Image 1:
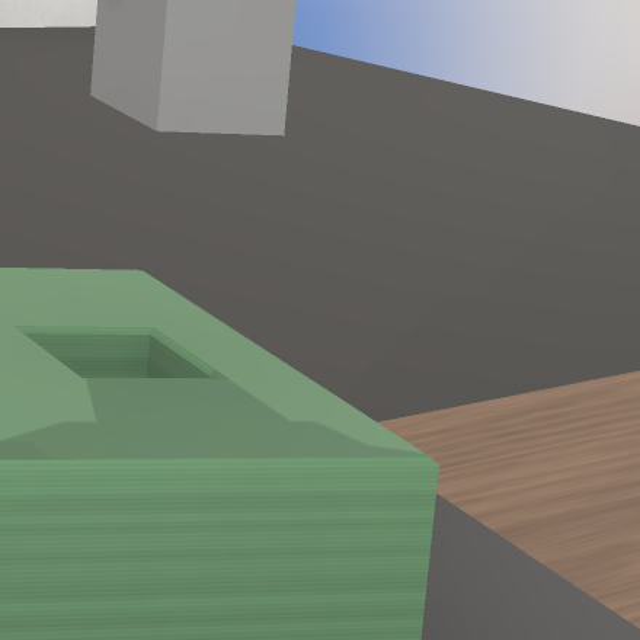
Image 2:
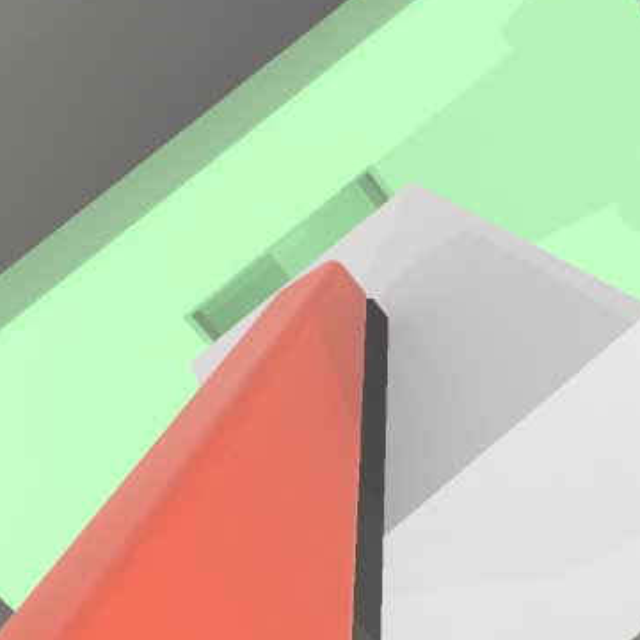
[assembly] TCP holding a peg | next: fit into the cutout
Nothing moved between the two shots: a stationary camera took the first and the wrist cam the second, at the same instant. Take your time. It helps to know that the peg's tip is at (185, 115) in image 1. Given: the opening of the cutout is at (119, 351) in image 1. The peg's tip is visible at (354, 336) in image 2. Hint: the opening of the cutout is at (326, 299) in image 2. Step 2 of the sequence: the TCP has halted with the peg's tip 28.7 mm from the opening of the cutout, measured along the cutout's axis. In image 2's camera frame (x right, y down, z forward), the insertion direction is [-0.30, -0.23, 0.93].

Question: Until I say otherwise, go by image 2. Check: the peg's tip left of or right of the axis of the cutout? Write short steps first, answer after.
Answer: Leading end at (354, 336), cutout at (326, 299)
Gap along the axis ≈ 28.7 mm
Pushed straight in, it lands at (288, 263)
Its miss has a component of 37.5 px left
Scale that way ≈ 8.8 px/mm
Offset = 37.5 / 8.8 = 4.3 mm
So: left
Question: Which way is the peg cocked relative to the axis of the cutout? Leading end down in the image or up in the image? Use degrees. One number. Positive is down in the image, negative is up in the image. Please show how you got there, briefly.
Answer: Leading end at (354, 336)
30 mm back along its center line: (478, 471)
If it were straight, that would be at (477, 470)
The difference has a component of 1.6 px down in the image
At about 14.69 px/mm, that's 1.6 / 14.69 = 0.1 mm
Its rear end leans asin(0.1 / 30) = 0° that way
So: 0
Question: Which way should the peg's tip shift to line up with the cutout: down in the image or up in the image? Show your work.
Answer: Leading end at (354, 336), cutout at (326, 299)
Gap along the axis ≈ 28.7 mm
Pushed straight in, it lands at (288, 263)
Its miss has a component of 38.3 px up in the image
Scale that way ≈ 8.68 px/mm
Offset = 38.3 / 8.68 = 4.4 mm
So: down
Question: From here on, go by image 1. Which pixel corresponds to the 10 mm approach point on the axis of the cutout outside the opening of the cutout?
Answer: (126, 269)
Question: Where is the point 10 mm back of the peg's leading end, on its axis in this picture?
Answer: (192, 31)
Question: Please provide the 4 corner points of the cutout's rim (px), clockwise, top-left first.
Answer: (20, 327), (150, 328), (220, 377), (85, 376)
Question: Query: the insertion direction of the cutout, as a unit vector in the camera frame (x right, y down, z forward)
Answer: [-0.12, 0.97, 0.21]
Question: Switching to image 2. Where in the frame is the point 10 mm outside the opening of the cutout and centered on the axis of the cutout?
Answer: (348, 323)
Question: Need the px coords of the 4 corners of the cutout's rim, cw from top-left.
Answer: (192, 317), (370, 172), (452, 282), (283, 421)
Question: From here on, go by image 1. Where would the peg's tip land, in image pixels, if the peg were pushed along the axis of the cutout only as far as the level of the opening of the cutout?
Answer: (165, 350)
